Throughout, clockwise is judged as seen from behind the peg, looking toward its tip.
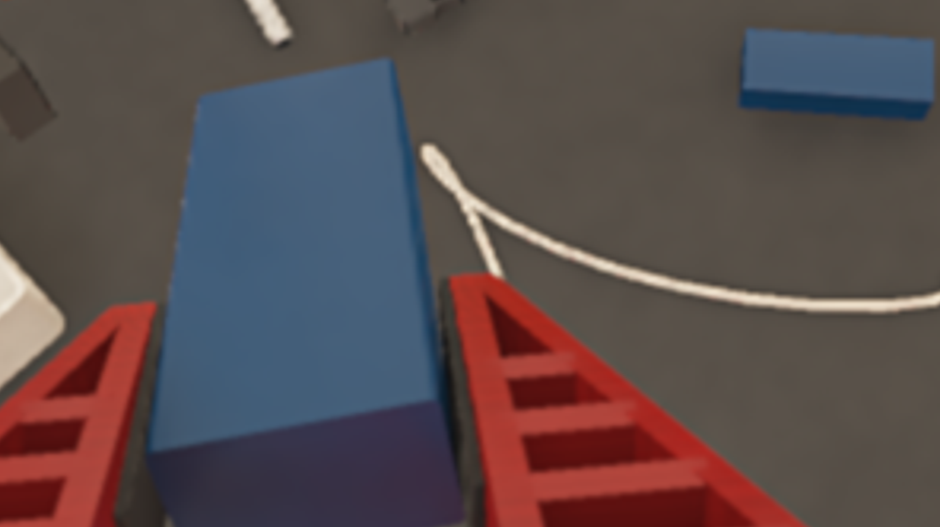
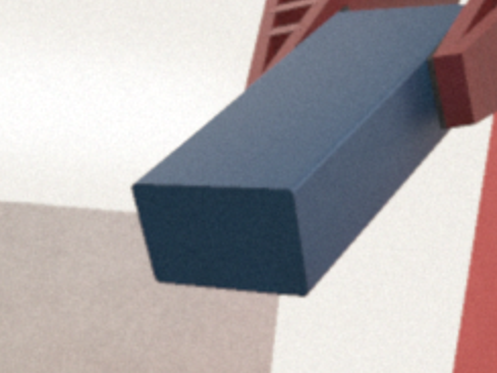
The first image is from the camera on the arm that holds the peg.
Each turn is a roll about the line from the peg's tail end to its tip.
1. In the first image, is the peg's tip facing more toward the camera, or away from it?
Away
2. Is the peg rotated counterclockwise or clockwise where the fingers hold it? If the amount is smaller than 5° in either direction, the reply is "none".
Counterclockwise
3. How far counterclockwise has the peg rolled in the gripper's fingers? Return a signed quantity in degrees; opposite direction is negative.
7
